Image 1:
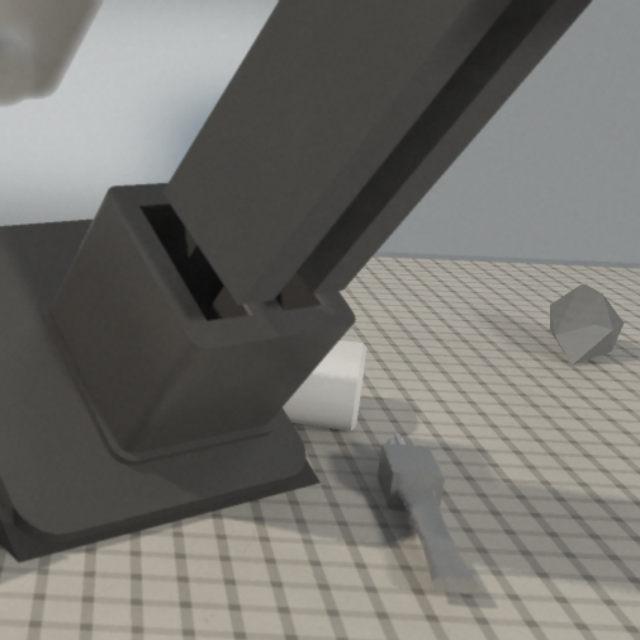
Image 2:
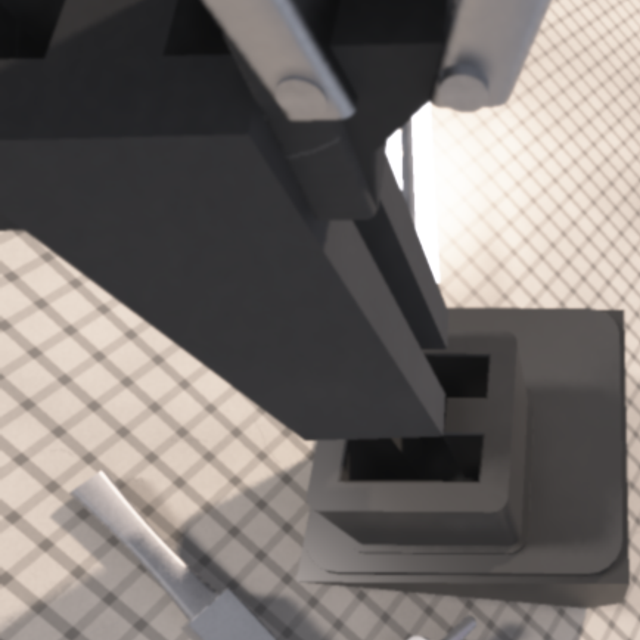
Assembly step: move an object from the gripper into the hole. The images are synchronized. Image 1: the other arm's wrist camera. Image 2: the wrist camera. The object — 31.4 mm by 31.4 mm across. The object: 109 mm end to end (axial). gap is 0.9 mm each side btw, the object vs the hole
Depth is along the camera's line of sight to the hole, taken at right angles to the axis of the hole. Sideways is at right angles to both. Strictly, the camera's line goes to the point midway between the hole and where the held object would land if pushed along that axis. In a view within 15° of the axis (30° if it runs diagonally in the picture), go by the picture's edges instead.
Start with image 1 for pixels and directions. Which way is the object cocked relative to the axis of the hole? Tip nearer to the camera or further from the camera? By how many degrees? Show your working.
If it were straight, the object would be seen about 54° from end-on
It's seen about 57° from end-on
Its rear end leans 57 - 54 = 3° further from the camera, so its tip points nearer to the camera
=> Nearer, 3°

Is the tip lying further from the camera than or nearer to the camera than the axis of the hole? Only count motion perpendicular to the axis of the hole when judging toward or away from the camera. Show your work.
Image 1: tip at (253, 241), hole at (232, 255)
Image 2: tip at (379, 373), hole at (417, 415)
Let g be the gap along the axis, d the offset away from image 1's camera, and s the offset to the right in image 1
s ≈ 2.3 mm
In image 1 it looks 4.9 mm out along the axis: 0.8 g + 0.61 d = 4.9
In image 2 it looks 13.1 mm out along the axis: 0.4 g - 0.91 d - 0.05 s = 13.1
Solving: g = 12.9 mm, d = -8.9 mm
=> Nearer

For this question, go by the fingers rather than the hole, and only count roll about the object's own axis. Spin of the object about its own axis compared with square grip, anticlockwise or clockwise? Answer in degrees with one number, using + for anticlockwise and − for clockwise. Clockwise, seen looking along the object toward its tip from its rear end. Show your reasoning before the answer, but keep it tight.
Across its tip, its midline runs from (217, 189) to (293, 297)
Square in the fingers, that would run from (217, 189) to (293, 297)
So it's rolled about 0°
=> 0
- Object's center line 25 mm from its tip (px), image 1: (318, 152)
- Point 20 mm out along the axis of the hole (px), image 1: (273, 192)
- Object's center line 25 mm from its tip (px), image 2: (349, 332)
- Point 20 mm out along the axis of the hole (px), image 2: (399, 384)
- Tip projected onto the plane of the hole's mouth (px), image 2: (392, 393)
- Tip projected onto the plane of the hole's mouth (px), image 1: (227, 281)

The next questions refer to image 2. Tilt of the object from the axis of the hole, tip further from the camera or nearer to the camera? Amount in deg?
Further, 3°

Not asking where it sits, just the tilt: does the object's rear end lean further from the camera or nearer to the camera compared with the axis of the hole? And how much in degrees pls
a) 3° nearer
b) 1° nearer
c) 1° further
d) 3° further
a
